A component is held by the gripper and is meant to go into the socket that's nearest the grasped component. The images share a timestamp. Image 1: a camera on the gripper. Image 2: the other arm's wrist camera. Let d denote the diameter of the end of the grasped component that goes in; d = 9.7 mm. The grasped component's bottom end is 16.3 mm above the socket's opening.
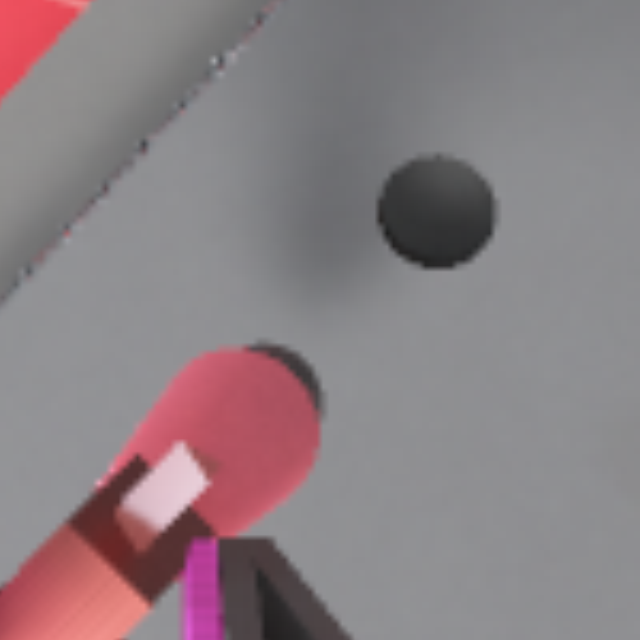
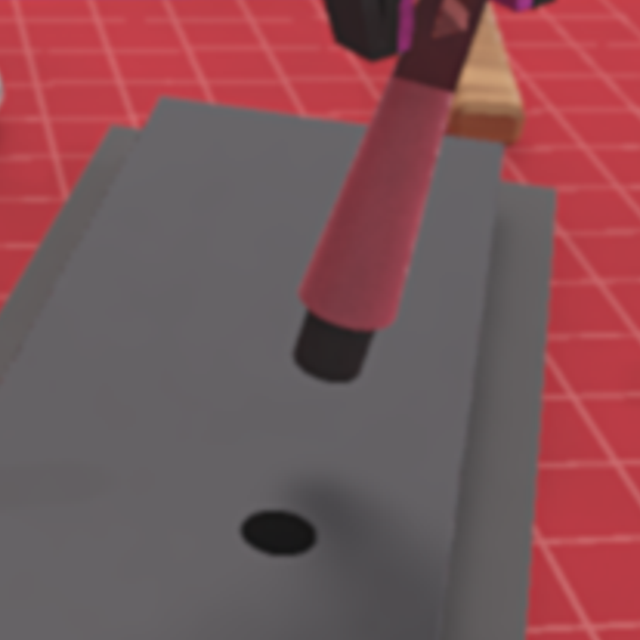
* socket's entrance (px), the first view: (436, 212)
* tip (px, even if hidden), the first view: (268, 398)
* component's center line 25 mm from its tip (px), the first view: (186, 483)
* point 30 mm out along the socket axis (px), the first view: (421, 310)
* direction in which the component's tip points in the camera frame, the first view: [0.30, -0.12, 0.95]
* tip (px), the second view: (325, 365)
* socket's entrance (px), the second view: (278, 533)
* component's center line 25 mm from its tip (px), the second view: (381, 201)
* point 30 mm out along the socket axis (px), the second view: (306, 342)
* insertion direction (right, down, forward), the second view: [-0.03, 0.80, 0.60]
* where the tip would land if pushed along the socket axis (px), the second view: (310, 461)
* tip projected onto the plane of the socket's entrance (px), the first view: (286, 340)
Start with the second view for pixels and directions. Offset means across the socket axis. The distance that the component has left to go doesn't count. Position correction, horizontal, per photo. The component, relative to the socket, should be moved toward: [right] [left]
Left
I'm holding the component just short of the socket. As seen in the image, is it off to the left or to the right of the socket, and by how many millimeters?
To the right, 2.9 mm
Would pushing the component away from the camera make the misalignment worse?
Yes
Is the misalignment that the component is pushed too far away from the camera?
Yes
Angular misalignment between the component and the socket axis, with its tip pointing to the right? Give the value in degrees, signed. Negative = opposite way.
-9
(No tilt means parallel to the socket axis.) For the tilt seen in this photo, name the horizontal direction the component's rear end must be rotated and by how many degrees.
Left, 9°
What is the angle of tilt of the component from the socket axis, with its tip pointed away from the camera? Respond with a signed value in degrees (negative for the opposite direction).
-3
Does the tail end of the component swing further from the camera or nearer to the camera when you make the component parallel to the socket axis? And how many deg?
3° nearer
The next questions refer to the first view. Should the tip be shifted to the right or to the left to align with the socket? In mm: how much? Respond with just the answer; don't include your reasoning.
10.3 mm right
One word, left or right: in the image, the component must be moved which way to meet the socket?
right
